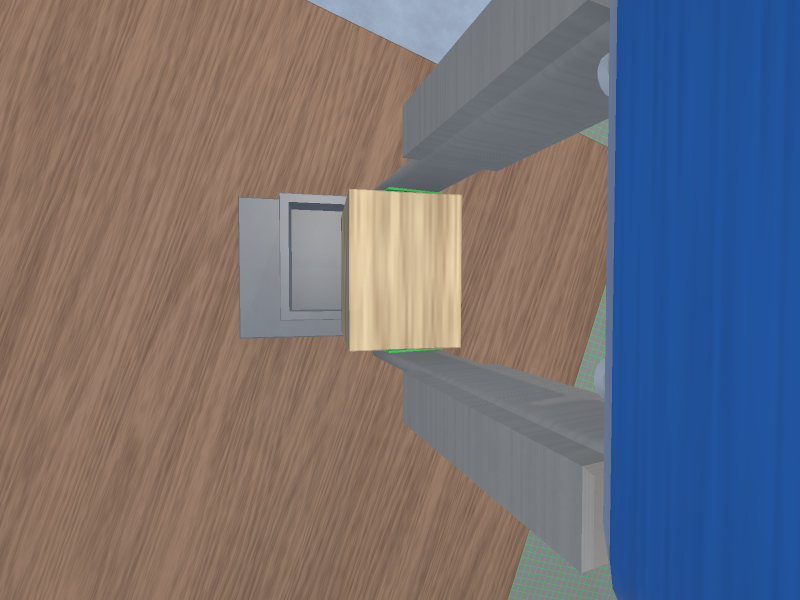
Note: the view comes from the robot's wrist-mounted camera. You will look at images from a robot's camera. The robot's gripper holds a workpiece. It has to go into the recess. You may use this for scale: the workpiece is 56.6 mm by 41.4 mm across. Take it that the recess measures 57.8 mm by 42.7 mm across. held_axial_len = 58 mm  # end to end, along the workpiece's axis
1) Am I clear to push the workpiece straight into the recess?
No. Shift the workpiece 26.0 mm to the left and 9.8 mm toward the top of the picture. Then slide it straight in.
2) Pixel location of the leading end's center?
x=382, y=274
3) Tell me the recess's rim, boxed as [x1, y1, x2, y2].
[288, 201, 369, 311]
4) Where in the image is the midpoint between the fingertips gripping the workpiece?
x=396, y=273
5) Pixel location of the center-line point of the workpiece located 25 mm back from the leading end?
x=390, y=273
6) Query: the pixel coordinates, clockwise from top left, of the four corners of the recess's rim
x=288, y=201, x=369, y=205, x=369, y=310, x=289, y=311
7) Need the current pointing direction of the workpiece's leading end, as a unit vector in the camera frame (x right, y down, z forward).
[-0.20, -0.04, 0.98]
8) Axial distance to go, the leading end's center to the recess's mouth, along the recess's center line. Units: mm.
Unclear from nearly end-on: roughly 1 to 23 mm. A side view would help.
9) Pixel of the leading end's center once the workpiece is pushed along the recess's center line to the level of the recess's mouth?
x=377, y=276
